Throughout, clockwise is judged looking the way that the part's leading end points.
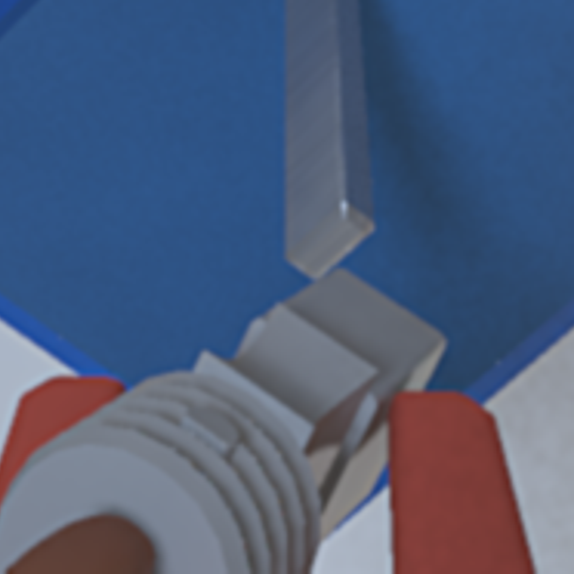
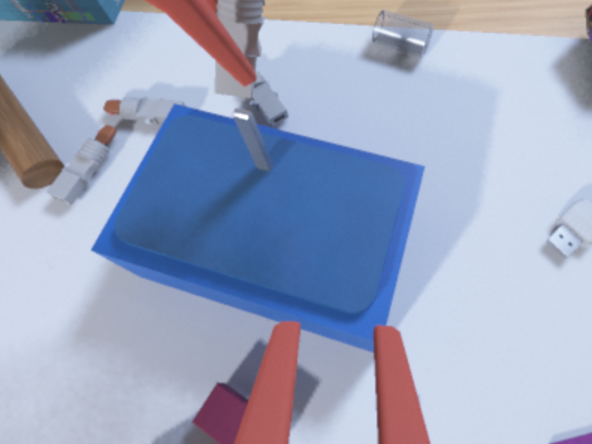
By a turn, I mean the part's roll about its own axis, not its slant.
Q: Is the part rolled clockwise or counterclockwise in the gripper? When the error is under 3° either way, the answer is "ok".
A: clockwise
